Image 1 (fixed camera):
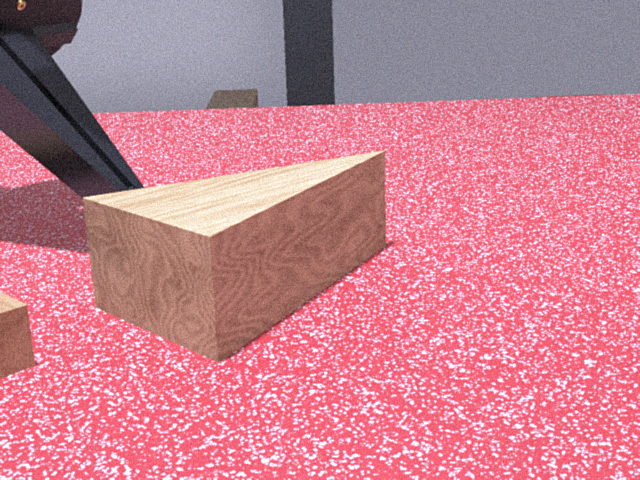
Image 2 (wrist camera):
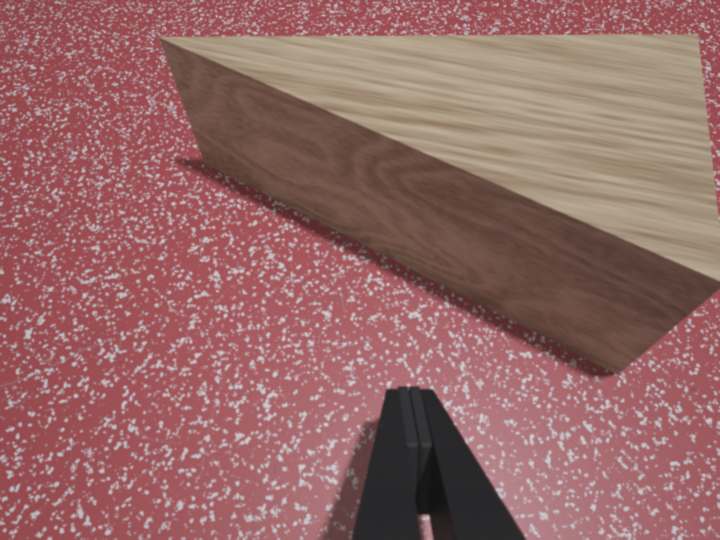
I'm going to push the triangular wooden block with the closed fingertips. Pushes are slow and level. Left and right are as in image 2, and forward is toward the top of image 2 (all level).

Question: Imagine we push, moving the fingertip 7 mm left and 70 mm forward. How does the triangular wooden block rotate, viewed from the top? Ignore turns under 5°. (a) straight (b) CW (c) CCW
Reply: b

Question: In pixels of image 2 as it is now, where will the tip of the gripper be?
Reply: (369, 166)

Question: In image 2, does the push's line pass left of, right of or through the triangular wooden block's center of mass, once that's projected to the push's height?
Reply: Left of it

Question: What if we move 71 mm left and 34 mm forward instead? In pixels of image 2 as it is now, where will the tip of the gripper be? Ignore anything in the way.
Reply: (108, 278)

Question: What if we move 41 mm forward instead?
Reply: (399, 253)

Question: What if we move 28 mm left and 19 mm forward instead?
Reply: (278, 331)
